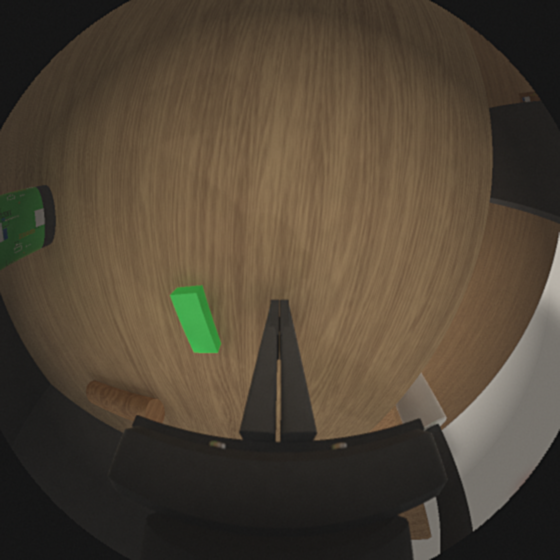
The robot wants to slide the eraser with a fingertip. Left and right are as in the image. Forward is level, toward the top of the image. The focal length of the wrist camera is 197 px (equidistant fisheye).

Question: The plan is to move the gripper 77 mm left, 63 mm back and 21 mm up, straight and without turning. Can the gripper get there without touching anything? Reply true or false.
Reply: true
